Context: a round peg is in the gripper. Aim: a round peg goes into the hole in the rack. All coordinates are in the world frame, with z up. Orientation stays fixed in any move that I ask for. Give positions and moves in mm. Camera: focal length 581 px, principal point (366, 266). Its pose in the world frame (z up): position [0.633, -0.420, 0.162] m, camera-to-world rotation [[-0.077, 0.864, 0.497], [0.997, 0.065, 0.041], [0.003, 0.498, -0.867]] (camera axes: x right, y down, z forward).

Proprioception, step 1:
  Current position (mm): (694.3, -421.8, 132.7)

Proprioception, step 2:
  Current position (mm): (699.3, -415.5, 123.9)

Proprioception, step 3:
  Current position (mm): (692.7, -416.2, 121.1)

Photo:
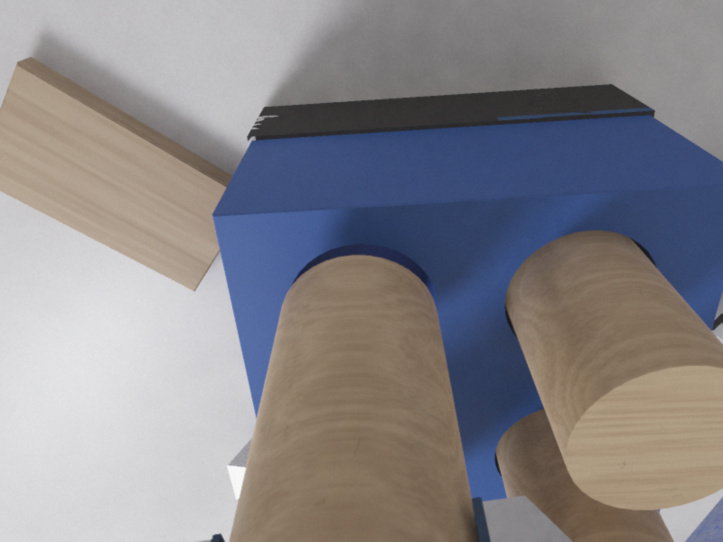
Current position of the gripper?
(692.7, -416.2, 121.1)

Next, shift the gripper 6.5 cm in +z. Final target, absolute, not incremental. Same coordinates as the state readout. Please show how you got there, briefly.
Now at (692.7, -416.2, 121.1)
Move by (0.0, 0.0, 65.0)
x: 692.7 + 0.0 = 692.7
y: -416.2 + 0.0 = -416.2
z: 121.1 + 65.0 = 186.1
So: (692.7, -416.2, 186.1)
